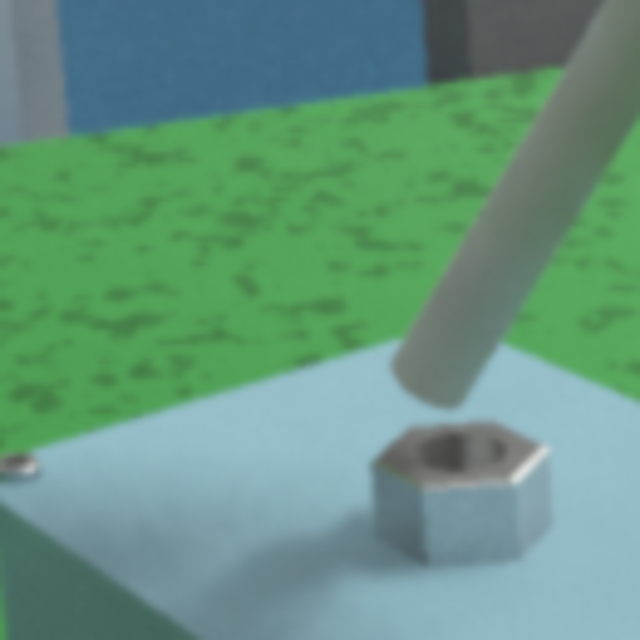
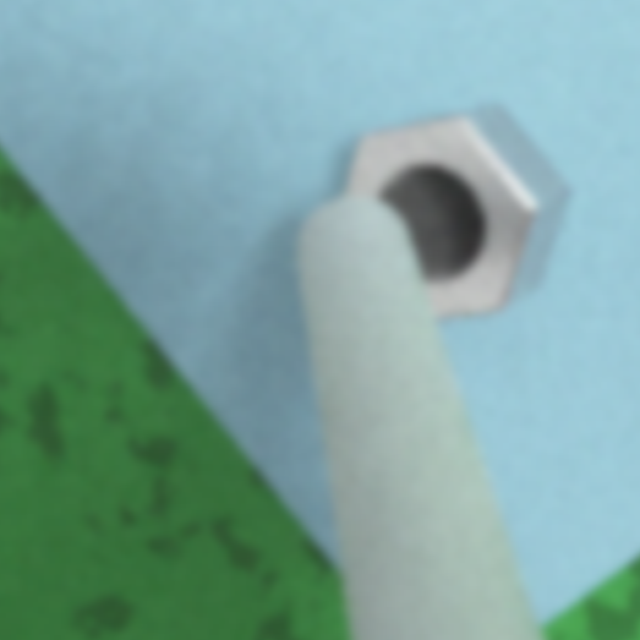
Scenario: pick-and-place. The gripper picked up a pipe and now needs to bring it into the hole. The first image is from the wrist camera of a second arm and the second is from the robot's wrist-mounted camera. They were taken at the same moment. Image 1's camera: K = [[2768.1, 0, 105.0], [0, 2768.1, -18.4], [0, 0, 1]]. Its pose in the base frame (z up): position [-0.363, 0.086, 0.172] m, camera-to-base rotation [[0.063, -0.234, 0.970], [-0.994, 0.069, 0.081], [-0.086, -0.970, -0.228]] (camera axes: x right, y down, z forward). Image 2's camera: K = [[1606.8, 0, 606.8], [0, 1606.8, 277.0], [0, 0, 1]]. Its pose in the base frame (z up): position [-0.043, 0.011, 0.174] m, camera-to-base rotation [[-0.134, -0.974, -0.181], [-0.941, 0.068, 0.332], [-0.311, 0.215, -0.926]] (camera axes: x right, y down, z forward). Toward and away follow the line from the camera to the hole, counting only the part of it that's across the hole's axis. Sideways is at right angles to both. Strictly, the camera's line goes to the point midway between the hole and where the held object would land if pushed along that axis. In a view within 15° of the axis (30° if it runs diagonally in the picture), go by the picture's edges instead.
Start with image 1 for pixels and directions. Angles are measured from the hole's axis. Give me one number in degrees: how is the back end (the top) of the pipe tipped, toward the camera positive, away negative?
+13.2°
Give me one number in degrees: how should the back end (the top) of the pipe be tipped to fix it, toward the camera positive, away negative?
-13.2°
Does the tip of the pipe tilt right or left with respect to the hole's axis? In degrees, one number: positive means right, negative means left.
-29.6
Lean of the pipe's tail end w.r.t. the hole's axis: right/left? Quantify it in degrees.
Right, 29.6 degrees
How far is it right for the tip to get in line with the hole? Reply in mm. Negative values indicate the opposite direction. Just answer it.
3
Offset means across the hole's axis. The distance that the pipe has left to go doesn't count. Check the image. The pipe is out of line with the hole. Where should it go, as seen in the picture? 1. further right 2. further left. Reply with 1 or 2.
1
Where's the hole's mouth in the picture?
[459, 452]
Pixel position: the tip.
[427, 381]
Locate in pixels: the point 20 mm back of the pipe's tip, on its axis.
[507, 248]
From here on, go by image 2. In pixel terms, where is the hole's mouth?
[429, 223]
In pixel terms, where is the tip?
[353, 249]
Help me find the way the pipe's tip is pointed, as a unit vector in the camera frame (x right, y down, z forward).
[-0.22, -0.36, 0.91]
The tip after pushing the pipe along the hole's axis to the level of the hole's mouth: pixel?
[399, 229]
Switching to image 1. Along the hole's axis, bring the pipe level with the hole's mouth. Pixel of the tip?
[432, 454]
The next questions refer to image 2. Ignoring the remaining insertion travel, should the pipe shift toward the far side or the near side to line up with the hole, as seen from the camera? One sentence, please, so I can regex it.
It should shift toward the near side.
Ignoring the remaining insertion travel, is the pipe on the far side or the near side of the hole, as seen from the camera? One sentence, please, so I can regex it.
It is on the far side.
